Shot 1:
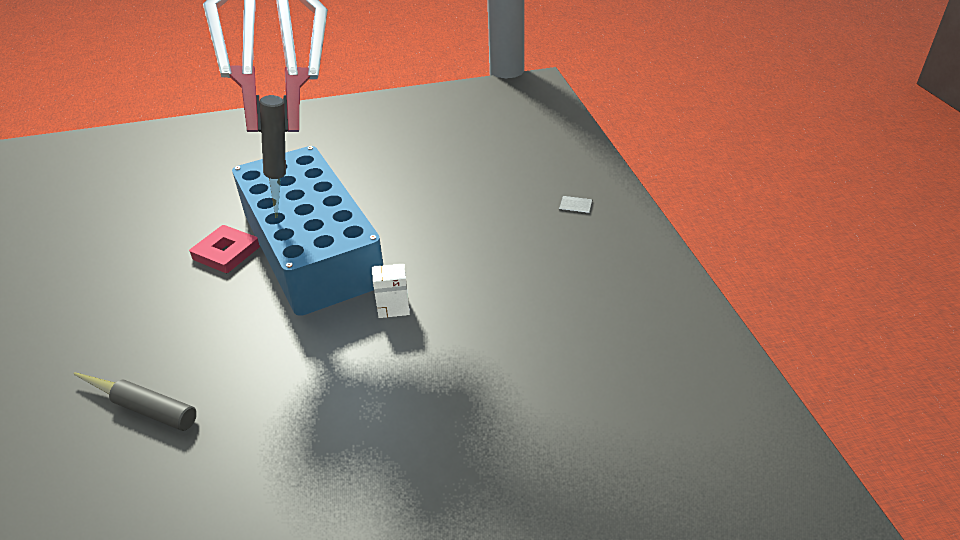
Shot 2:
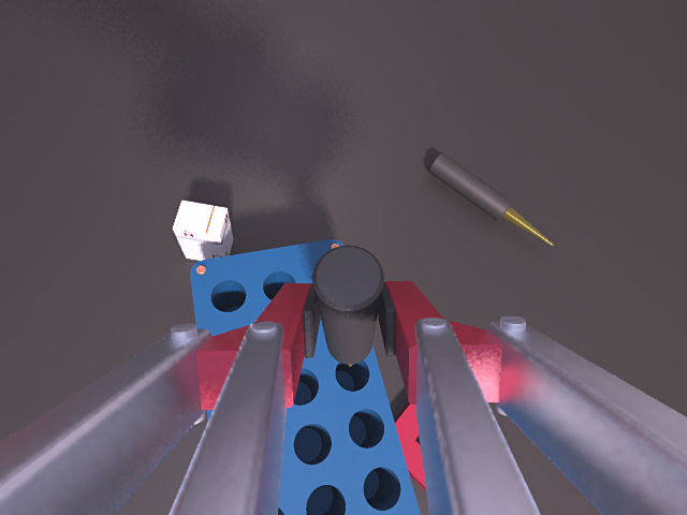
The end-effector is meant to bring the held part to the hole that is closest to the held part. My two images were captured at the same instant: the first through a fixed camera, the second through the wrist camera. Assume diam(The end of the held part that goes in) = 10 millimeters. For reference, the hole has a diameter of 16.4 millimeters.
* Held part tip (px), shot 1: x=276, y=217
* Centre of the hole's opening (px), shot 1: x=275, y=218
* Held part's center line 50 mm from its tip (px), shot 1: x=274, y=164
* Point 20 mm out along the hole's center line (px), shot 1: x=269, y=198
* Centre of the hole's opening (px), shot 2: x=352, y=373
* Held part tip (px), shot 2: x=350, y=364
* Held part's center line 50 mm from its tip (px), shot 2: x=349, y=336
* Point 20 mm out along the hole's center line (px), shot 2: x=360, y=365
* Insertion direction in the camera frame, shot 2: [-0.17, 0.41, 0.90]
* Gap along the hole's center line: 3.5 mm
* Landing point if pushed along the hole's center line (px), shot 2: x=349, y=365
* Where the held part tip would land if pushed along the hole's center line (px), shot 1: x=277, y=220
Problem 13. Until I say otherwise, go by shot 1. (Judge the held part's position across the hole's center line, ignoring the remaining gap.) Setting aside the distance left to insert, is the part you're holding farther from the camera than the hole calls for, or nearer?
Nearer
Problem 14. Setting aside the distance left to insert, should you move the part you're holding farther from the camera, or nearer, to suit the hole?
Farther
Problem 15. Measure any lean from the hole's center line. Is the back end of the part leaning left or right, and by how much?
Right, 9°
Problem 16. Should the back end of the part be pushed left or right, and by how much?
Left, 9°
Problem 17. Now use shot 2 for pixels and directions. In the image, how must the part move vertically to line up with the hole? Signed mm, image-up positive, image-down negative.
-3.5 mm
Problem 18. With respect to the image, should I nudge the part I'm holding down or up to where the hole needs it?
down
